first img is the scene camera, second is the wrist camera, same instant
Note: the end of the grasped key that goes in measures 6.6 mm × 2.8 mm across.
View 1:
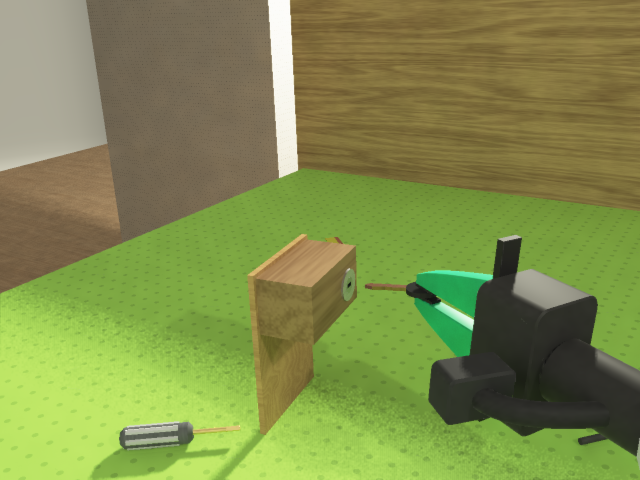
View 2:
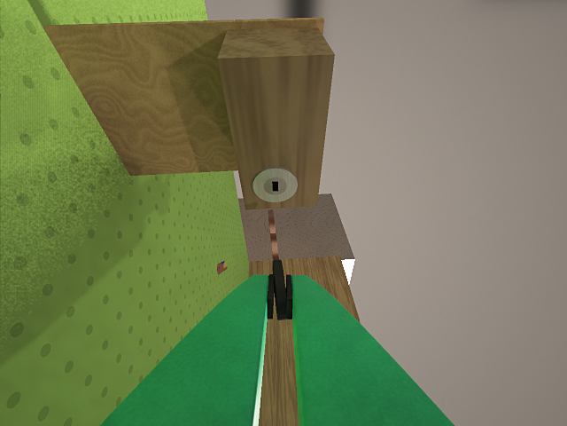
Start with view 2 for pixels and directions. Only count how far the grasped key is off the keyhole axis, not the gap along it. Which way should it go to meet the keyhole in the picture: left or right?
Right

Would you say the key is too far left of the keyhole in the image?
Yes

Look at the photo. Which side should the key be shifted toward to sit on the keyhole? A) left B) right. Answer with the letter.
B

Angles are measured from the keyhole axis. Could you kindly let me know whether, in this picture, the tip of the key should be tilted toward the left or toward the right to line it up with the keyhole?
The tip should be tilted toward the right.

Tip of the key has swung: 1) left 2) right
1

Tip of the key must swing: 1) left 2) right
2

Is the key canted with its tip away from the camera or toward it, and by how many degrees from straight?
Tip toward the camera, 5°

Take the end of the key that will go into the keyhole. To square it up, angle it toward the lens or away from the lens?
Away from the lens

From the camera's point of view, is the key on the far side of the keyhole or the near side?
The far side
